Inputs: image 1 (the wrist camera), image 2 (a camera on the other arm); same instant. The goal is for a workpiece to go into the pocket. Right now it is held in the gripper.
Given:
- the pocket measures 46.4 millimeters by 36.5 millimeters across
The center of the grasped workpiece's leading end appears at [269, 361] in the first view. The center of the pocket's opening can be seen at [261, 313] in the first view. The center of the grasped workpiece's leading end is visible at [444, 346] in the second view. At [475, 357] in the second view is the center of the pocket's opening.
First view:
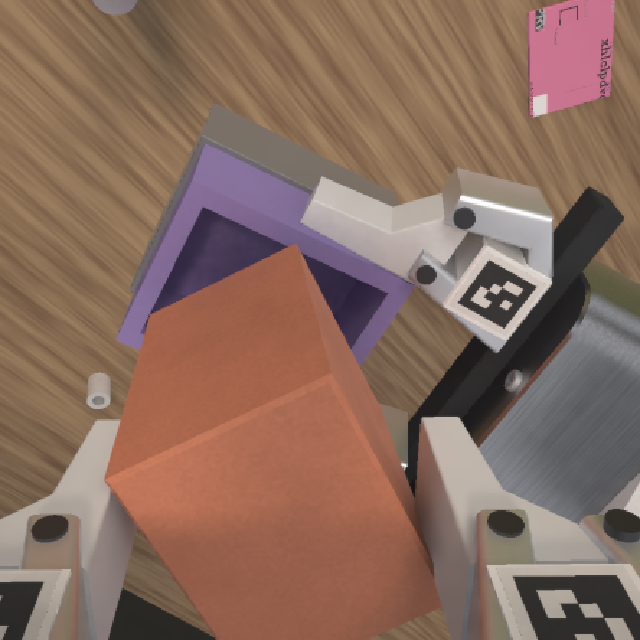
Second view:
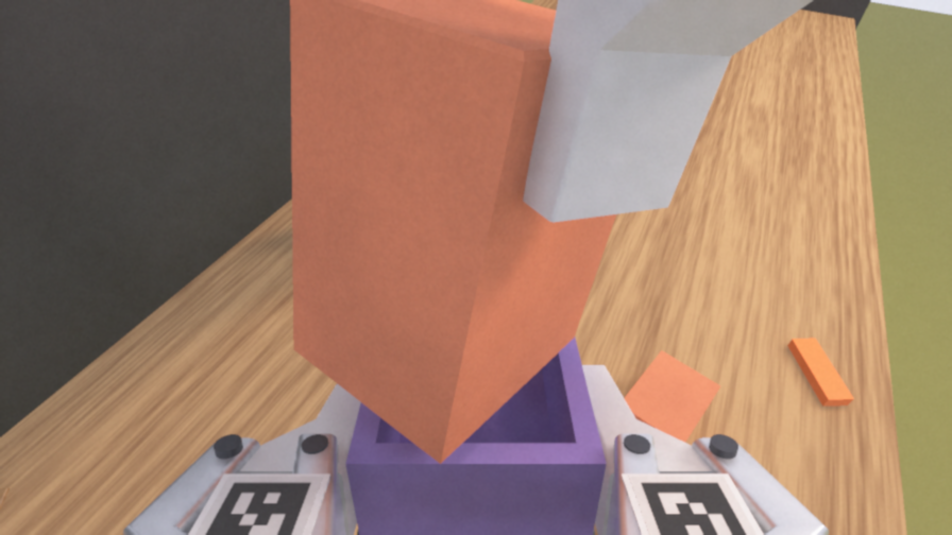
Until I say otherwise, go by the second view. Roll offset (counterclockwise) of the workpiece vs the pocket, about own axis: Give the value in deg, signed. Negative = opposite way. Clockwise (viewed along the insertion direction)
-37

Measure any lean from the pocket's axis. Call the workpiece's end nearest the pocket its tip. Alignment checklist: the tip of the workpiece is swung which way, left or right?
left

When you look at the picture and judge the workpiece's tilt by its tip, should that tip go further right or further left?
The tip should go further right.

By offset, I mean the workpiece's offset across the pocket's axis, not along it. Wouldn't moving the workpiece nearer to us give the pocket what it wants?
No

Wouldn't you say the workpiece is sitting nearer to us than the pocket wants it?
Yes

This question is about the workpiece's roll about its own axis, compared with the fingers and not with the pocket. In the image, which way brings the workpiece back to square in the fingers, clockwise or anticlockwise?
clockwise

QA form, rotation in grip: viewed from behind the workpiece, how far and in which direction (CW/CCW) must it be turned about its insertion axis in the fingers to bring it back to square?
26° CW

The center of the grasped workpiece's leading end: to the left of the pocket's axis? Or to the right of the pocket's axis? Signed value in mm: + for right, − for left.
-6.5

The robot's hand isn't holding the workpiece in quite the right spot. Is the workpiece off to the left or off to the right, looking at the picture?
It's off to the left.
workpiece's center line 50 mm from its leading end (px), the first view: [283, 497]
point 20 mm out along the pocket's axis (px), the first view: [258, 363]
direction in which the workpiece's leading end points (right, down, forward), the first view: [-0.06, -0.34, 0.94]
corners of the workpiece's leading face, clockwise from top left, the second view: [300, 353], [448, 272], [568, 340], [439, 461]
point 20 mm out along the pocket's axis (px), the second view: [475, 281]
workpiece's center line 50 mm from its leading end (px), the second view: [490, 98]
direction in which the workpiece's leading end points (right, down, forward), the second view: [-0.17, 0.84, 0.52]
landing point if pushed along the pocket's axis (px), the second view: [446, 374]
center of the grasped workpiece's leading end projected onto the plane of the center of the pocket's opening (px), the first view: [270, 342]
